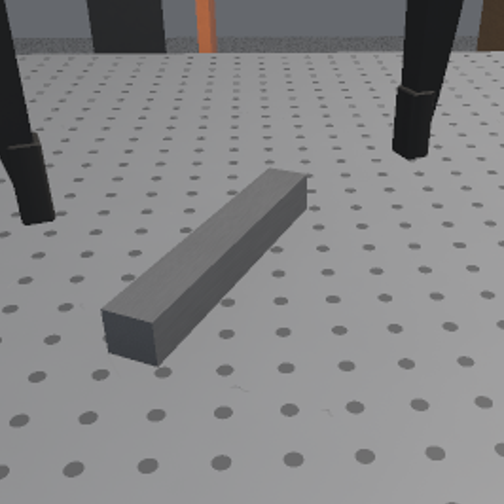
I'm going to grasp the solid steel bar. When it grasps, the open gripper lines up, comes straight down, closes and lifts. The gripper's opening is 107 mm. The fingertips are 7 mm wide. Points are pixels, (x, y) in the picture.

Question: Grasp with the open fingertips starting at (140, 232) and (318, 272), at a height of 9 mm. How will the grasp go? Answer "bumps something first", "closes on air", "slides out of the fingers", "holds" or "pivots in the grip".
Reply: holds
